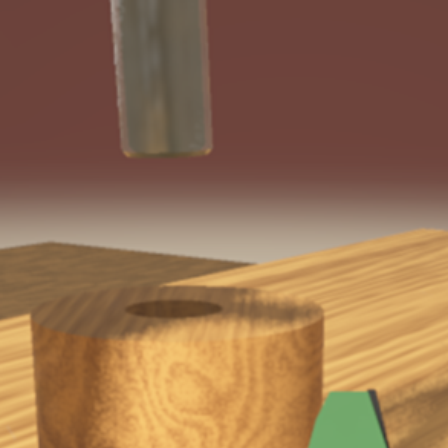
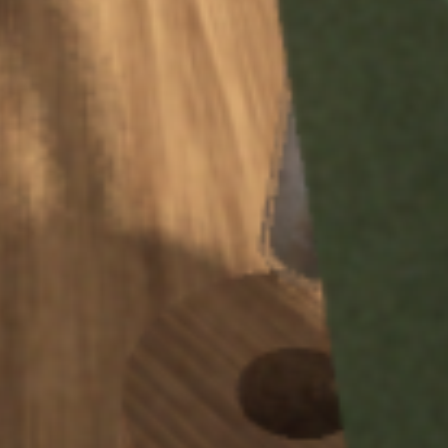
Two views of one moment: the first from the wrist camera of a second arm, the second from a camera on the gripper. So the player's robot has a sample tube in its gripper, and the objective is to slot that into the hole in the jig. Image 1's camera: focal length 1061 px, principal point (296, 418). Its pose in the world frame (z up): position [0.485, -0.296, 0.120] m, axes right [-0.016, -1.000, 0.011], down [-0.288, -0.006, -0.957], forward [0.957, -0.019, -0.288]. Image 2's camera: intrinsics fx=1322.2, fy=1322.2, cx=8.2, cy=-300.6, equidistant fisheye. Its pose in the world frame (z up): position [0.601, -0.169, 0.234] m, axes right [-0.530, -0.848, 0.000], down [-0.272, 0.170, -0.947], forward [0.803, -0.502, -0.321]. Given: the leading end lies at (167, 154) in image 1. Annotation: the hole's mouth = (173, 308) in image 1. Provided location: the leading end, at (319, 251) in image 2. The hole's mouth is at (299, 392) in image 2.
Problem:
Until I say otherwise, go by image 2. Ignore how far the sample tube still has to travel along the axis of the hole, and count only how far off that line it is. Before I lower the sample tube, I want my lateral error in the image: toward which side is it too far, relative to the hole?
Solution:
The left.
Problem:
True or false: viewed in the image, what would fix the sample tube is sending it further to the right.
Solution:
True
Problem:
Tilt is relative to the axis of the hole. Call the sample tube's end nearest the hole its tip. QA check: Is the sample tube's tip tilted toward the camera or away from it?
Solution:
The tip is tilted 3.1° away from the camera.
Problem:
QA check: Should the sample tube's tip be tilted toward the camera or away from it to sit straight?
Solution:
The tip should be tilted 3.1° toward the camera.
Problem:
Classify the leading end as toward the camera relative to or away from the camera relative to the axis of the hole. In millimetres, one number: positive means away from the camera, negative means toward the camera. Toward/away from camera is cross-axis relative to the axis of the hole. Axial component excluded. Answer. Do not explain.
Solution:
0.1
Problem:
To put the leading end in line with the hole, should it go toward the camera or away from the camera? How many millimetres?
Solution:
Toward, 0.1 mm
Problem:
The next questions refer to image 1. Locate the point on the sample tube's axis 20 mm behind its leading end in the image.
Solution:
(161, 40)
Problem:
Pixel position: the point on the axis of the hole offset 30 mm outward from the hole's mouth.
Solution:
(170, 149)
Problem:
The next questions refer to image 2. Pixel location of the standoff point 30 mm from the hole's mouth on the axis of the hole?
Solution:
(327, 248)
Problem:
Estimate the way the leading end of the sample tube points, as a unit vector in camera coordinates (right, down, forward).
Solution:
[0.00, 0.93, 0.37]
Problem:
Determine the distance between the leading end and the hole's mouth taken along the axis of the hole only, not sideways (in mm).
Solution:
29.2 mm
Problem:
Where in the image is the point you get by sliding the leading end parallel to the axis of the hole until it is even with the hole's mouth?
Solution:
(292, 390)
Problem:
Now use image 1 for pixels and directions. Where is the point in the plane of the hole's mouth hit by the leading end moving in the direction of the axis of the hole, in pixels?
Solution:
(171, 307)
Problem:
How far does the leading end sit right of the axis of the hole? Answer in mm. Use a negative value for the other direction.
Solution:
-0.5
